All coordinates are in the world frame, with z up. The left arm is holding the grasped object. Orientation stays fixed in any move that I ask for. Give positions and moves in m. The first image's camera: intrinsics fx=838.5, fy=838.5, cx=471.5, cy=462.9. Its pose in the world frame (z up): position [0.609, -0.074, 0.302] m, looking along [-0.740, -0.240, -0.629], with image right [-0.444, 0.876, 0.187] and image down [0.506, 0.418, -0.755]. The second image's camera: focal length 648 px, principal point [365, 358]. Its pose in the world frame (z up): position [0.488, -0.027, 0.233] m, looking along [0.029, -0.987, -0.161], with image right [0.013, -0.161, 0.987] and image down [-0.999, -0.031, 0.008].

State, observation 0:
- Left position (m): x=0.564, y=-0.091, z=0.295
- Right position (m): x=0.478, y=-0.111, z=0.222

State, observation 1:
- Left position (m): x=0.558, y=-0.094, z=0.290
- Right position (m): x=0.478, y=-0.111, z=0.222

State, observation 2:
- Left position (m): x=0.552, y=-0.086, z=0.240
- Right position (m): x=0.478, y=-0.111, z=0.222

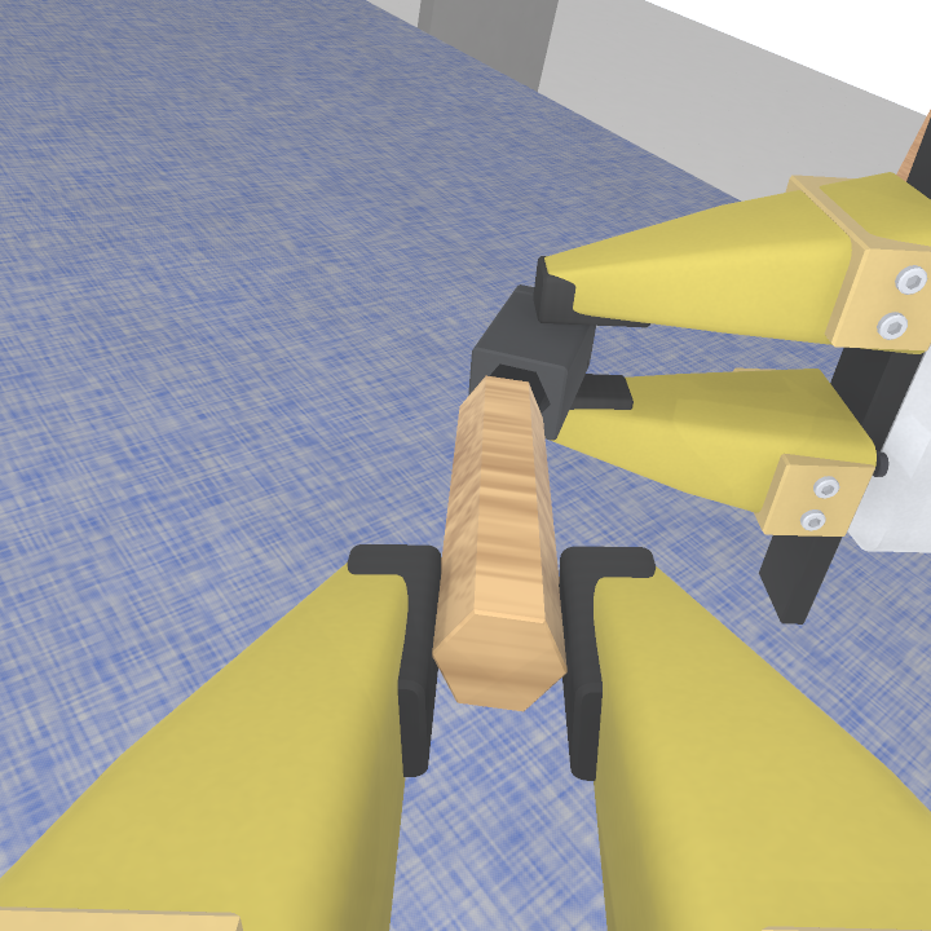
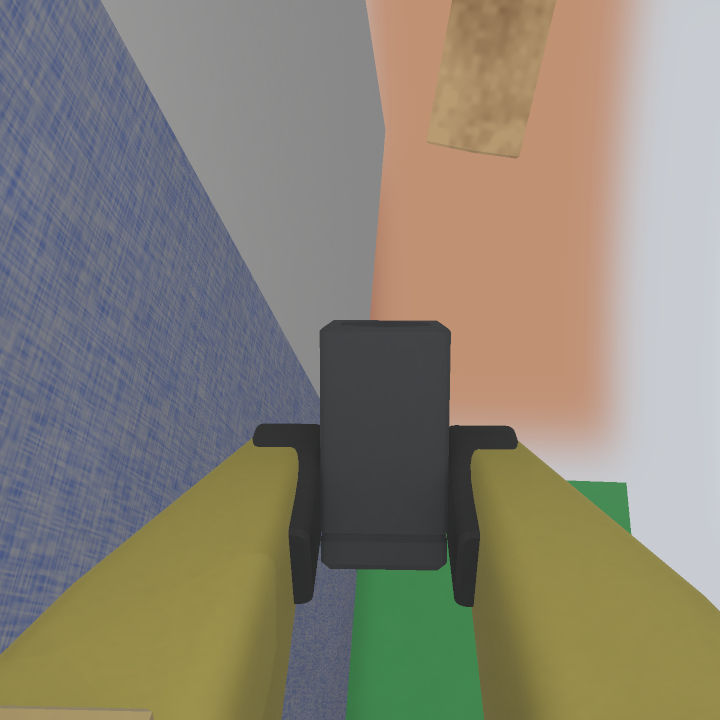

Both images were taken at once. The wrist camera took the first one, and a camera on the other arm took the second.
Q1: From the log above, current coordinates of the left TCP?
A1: x=0.552, y=-0.086, z=0.240
